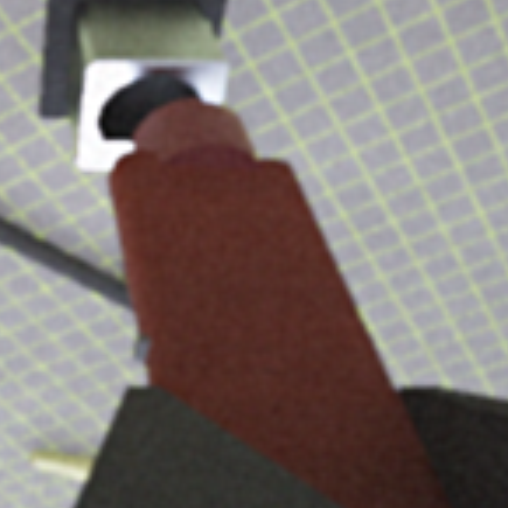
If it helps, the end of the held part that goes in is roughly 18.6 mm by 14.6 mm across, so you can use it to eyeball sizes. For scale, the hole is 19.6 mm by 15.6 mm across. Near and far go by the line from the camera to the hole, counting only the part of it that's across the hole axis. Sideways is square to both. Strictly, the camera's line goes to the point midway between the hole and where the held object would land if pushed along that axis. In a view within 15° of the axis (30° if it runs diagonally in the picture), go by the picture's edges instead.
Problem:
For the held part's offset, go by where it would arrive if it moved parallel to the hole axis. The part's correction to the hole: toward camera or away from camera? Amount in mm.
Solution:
Away from camera, 2.7 mm.
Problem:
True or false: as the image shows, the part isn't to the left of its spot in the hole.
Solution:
True
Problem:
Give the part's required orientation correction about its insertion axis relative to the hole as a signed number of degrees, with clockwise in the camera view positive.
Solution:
-4.6°
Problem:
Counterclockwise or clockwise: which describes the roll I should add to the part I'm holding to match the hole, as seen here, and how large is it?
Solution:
Counterclockwise, 4.6°.
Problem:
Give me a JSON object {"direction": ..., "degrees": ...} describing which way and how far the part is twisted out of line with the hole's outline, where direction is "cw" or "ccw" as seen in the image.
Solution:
{"direction": "cw", "degrees": 4.6}
